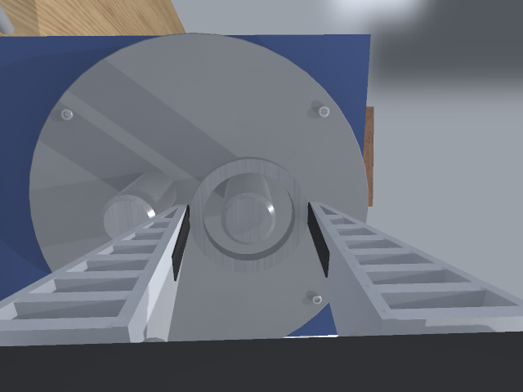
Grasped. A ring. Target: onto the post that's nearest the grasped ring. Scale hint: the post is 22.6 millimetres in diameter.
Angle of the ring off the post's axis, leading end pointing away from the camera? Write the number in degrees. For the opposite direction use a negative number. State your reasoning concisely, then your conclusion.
If it were straight, the ring would be seen about 18° from end-on
It's seen about 19° from end-on
Its back end leans 19 - 18 = 1° away from the camera, so its leading end points toward the camera
Final answer: -1
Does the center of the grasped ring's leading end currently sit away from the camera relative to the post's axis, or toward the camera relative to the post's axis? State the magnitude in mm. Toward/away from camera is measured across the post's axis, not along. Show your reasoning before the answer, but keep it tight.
Leading end at [248, 213], post at [248, 220]
Gap along the axis ≈ 5.6 mm
Pushed straight on, it lands at [248, 208]
Its miss has a component of 12.1 px toward the camera
Scale that way ≈ 2.36 px/mm
Offset = 12.1 / 2.36 = 5.1 mm
Final answer: Toward, 5.1 mm
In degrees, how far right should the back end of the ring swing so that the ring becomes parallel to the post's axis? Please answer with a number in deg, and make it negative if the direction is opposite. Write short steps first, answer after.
Leading end at [248, 213]
10 mm back along its center line: [250, 221]
If it were straight, that would be at [248, 221]
The difference has a component of 2.0 px right
At about 2.78 px/mm, that's 2.0 / 2.78 = 0.7 mm
Its back end leans asin(0.7 / 10) = 4° that way, so its leading end points left
Final answer: -4
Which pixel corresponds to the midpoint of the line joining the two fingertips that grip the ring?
[249, 213]
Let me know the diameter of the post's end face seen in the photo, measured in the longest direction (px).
46 px
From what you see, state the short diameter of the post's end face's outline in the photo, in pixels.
43 px
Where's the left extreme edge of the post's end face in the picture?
[225, 222]
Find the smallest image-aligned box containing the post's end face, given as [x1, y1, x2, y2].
[225, 198, 271, 242]
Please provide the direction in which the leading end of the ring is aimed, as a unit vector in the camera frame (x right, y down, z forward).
[-0.10, -0.25, 0.96]
